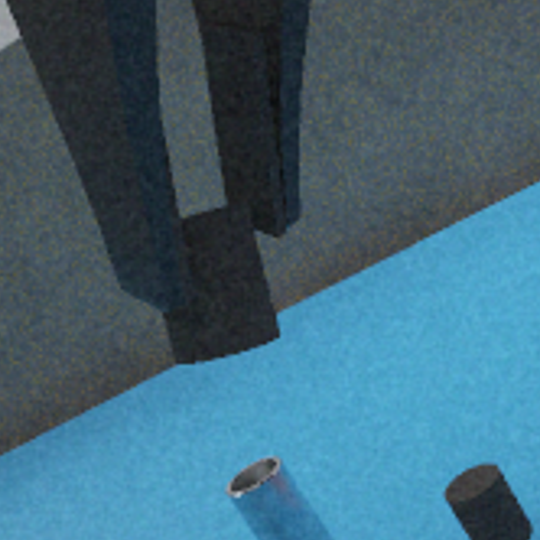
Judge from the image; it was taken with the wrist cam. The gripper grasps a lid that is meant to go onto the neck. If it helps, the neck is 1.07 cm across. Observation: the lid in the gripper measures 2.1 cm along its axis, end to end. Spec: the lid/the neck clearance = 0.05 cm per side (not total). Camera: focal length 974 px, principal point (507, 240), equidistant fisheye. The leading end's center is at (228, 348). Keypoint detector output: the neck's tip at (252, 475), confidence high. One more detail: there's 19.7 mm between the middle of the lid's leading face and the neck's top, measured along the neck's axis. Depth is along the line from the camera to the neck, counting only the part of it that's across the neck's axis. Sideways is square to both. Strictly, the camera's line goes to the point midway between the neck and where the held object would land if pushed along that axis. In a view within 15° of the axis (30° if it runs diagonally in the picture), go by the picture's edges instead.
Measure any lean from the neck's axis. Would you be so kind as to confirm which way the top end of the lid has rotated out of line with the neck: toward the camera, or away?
Away

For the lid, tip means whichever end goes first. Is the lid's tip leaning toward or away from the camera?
It's leaning toward the camera.

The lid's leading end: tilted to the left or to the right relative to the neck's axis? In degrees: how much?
16° left

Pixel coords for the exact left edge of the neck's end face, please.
(225, 492)

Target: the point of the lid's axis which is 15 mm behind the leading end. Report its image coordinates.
(203, 255)

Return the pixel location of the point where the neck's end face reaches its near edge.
(258, 485)

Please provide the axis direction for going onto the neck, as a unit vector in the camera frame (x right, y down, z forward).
[0.43, 0.86, 0.26]

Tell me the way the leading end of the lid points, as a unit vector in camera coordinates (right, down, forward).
[0.23, 0.97, 0.09]

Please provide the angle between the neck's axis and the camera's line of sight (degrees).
70

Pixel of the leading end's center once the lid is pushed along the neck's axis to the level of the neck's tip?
(291, 450)

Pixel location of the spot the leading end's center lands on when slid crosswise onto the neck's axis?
(188, 373)
